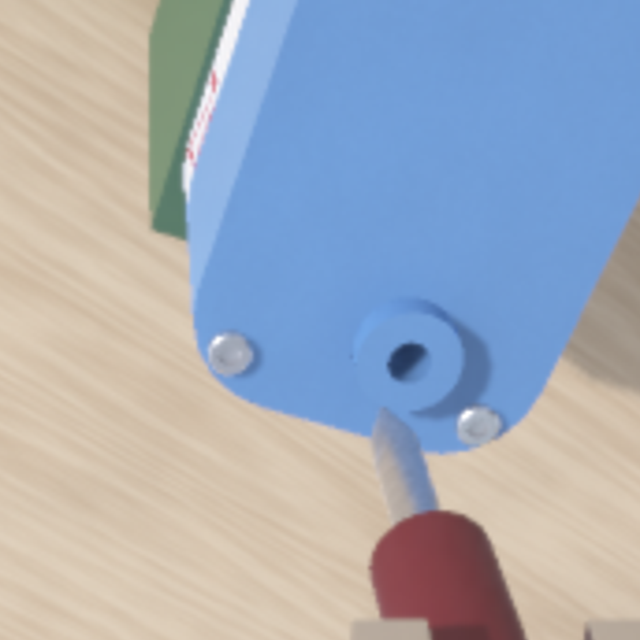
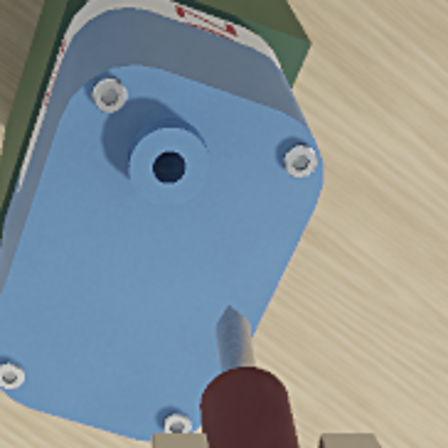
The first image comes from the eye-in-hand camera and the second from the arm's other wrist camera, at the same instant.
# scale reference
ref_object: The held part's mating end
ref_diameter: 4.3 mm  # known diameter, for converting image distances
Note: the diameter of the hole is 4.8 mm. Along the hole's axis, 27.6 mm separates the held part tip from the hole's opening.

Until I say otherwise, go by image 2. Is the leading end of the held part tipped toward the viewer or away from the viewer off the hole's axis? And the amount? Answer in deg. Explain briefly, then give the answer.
If it were straight, the held part would be seen about 27° from end-on
It's seen about 25° from end-on
Its rear end leans 27 - 25 = 2° toward the viewer, so its leading end points away from the viewer
=> Away, 2°
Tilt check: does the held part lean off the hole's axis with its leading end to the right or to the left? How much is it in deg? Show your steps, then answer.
Leading end at [229, 307]
30 mm back along its center line: [247, 425]
If it were straight, that would be at [256, 430]
The difference has a component of 8.1 px to the left
At about 9.36 px/mm, that's 8.1 / 9.36 = 0.9 mm
Its rear end leans asin(0.9 / 30) = 2° that way, so its leading end points to the right
=> Right, 2°
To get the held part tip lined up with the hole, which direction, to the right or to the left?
Left
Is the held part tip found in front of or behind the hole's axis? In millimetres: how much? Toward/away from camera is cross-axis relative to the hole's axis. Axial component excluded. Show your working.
Image 2: leading end at [229, 307], hole at [169, 167]
Image 1: leading end at [382, 409], hole at [409, 363]
Let g be the gap along the axis, d the offset away from image 2's camera, and s the offset to the right in image 2
s ≈ 4.3 mm
In image 2 it looks 18.6 mm out along the axis: 0.34 g + 0.94 d - 0.03 s = 18.6
In image 1 it looks 3.2 mm out along the axis: 0.45 g - 0.89 d - 0.07 s = 3.2
Solving: g = 27.5 mm, d = 10.0 mm
=> Behind, 10.0 mm
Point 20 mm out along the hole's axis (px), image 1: [436, 451]
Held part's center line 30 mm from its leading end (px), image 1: [440, 593]
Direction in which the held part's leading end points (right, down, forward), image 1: [-0.06, -0.63, 0.77]
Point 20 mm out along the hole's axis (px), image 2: [178, 221]
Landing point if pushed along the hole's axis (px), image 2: [210, 224]
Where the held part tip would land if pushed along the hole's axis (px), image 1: [352, 289]
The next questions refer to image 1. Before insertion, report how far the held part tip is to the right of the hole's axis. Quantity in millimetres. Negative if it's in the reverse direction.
-3.7
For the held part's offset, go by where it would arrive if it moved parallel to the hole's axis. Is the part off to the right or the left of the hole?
It's off to the left.
